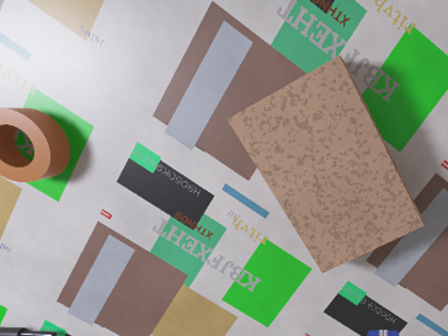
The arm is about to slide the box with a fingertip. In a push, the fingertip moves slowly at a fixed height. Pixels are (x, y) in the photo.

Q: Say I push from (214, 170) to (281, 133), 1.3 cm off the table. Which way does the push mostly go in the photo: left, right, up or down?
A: right

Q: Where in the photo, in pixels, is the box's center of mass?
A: (332, 171)

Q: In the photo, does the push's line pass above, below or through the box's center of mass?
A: Above it

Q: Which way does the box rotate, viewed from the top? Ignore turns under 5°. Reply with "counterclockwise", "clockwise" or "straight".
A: clockwise
